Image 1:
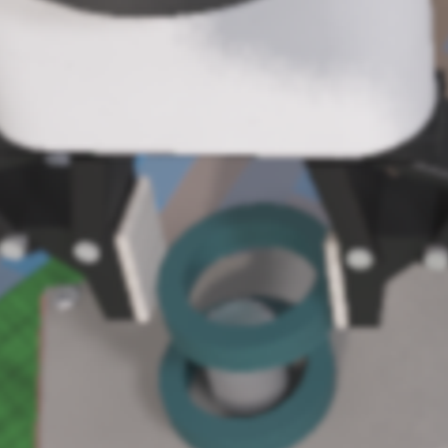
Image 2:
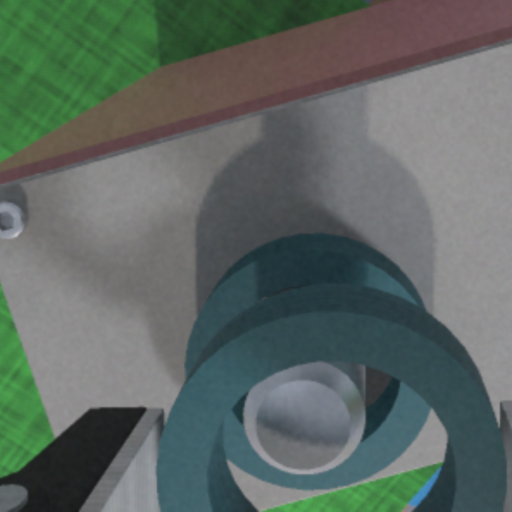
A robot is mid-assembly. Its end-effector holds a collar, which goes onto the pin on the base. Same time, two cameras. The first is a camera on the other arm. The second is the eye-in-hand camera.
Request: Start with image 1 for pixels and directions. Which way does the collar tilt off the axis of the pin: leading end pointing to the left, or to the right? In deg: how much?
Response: 0°
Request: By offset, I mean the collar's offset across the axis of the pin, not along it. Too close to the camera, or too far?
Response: Too far.
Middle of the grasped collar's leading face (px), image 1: (255, 297)
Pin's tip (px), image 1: (236, 325)
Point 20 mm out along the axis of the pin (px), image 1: (222, 268)
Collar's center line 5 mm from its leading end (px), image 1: (252, 283)
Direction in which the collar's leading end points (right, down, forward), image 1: [0.01, 0.73, 0.68]
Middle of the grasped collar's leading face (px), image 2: (335, 434)
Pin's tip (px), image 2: (303, 425)
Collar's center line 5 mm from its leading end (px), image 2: (333, 459)
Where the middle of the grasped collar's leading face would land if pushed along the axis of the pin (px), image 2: (337, 405)
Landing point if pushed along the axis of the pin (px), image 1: (259, 316)
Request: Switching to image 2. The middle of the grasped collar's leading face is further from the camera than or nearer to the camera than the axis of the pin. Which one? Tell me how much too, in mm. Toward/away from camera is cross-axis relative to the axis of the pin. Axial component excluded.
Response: Nearer, 3 mm
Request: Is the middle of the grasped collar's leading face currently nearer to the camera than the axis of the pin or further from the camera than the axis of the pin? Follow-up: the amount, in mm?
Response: Nearer, 3 mm
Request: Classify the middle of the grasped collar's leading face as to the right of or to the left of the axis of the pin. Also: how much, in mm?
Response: Right, 4 mm
